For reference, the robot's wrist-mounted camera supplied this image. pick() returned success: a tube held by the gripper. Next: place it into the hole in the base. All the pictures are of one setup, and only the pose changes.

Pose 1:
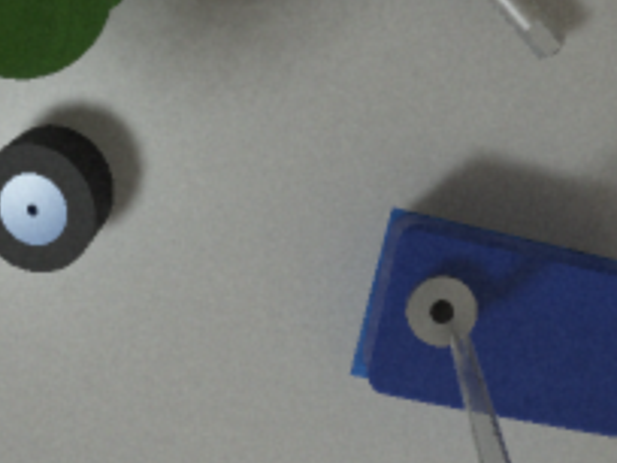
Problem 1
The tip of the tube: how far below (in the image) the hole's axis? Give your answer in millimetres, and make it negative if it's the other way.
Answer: 5.9
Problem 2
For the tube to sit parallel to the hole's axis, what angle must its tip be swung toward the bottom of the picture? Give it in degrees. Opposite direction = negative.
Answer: 2
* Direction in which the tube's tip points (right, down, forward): [-0.16, -0.18, 0.97]

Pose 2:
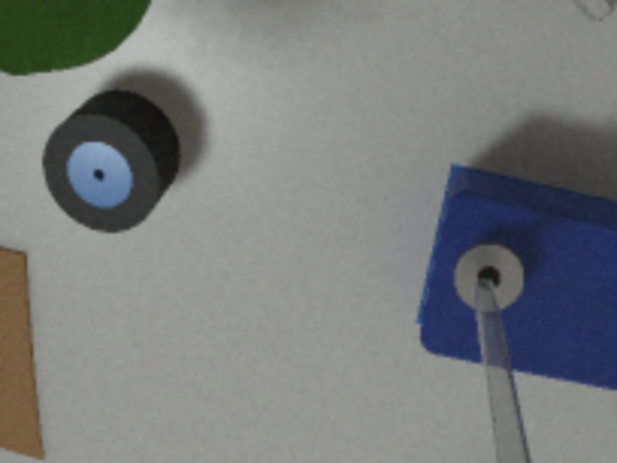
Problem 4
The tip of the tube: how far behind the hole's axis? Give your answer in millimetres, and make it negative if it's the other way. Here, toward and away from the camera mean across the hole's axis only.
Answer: -0.6
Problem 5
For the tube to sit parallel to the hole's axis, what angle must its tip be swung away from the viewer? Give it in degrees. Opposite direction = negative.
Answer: 2
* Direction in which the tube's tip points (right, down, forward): [-0.11, -0.28, 0.95]

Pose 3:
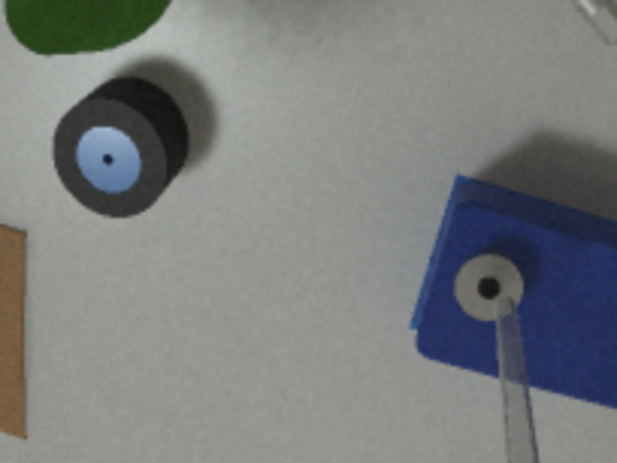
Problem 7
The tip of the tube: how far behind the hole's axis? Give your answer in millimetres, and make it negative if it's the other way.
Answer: 1.0
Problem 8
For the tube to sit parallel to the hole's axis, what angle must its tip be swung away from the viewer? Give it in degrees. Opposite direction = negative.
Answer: 0
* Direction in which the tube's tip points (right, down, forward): [-0.07, -0.25, 0.97]

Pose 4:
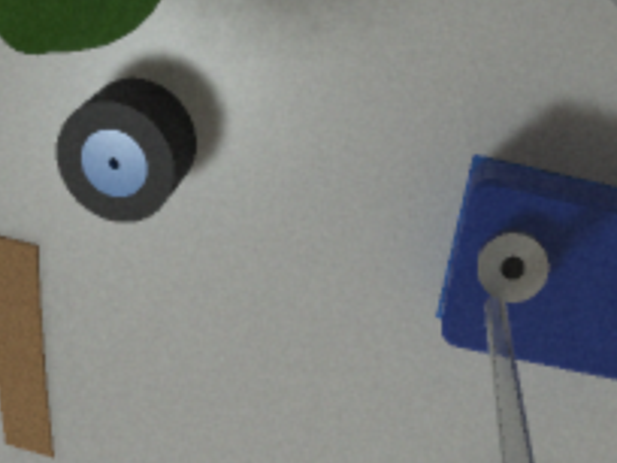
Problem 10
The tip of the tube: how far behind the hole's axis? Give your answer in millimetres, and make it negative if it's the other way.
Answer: 7.3
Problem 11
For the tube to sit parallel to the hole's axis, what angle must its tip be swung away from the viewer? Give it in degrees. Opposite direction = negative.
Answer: 0
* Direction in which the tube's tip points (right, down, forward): [-0.09, -0.25, 0.96]
